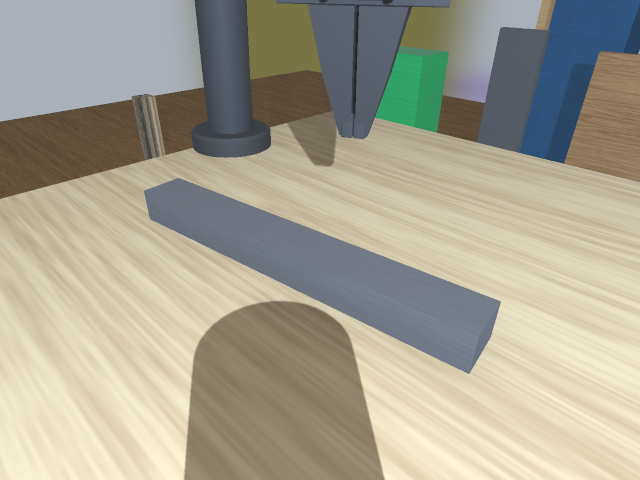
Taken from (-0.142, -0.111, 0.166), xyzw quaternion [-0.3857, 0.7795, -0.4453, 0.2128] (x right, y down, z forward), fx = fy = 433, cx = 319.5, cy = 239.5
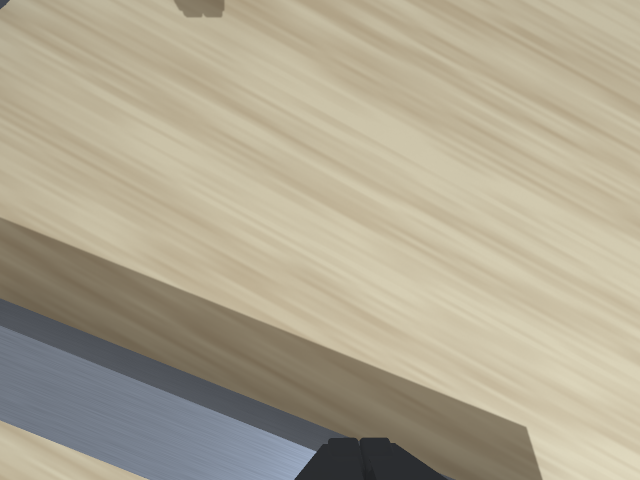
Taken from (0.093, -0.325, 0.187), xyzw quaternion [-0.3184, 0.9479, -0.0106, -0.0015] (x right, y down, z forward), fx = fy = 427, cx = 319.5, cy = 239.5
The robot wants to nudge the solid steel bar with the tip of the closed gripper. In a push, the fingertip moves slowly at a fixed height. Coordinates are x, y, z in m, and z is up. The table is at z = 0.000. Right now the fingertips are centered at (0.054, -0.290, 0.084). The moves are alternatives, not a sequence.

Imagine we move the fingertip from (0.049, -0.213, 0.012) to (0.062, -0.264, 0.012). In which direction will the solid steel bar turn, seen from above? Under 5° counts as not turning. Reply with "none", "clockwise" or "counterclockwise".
counterclockwise

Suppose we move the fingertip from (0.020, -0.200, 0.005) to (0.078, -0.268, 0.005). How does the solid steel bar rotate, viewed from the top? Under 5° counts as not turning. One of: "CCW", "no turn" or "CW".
CCW

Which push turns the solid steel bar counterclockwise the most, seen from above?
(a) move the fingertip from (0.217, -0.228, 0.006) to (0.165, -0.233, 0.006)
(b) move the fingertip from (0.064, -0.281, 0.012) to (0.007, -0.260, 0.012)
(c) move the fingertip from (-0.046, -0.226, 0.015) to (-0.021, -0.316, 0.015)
(c)

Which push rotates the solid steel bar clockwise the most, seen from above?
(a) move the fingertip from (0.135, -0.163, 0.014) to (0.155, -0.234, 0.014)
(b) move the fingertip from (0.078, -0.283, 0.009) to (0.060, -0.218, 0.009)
(a)
